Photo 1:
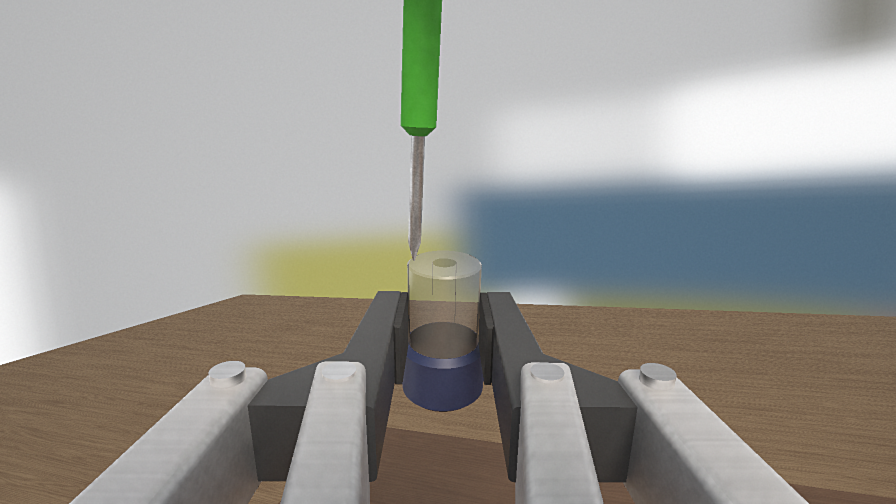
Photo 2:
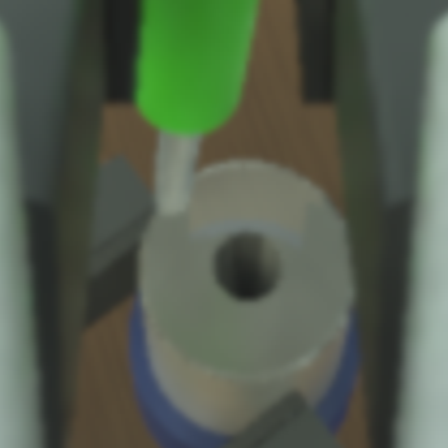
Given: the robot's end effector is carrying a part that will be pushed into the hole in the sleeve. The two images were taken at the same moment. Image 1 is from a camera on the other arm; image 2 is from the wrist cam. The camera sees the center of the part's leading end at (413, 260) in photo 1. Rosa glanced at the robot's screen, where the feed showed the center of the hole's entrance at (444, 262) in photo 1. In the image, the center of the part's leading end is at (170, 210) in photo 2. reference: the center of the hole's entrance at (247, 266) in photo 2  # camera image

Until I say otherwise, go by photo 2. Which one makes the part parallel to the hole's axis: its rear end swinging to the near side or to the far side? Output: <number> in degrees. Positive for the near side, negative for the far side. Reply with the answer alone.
0

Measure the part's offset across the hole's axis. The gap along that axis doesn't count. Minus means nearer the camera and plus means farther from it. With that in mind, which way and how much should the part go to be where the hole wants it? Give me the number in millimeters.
-3.7 mm

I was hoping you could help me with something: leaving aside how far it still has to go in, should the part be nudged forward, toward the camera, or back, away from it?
forward

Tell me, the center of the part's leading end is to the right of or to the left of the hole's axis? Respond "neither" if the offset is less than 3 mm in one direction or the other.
Left

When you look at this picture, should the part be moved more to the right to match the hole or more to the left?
right

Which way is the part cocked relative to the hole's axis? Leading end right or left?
Left

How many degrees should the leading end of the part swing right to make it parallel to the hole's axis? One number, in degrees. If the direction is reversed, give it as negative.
3
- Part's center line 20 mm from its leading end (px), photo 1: (417, 161)
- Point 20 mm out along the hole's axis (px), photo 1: (445, 167)
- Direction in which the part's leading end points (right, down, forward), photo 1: [-0.05, 0.95, 0.31]
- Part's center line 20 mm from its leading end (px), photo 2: (182, 117)
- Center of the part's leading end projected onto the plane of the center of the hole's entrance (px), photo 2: (170, 216)
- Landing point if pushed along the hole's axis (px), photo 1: (413, 266)

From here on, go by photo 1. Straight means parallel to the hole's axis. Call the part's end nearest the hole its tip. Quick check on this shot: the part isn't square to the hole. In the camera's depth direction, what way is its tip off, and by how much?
Toward the camera, 2°

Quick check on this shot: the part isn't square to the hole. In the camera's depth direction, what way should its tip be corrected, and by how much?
Away from the camera, 2°
